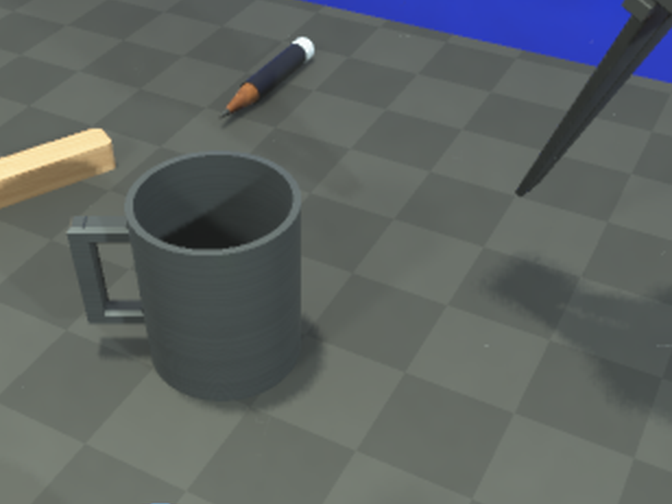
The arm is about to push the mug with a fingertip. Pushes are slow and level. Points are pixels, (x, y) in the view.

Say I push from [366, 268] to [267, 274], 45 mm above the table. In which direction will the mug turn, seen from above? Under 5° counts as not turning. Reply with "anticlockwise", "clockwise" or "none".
none
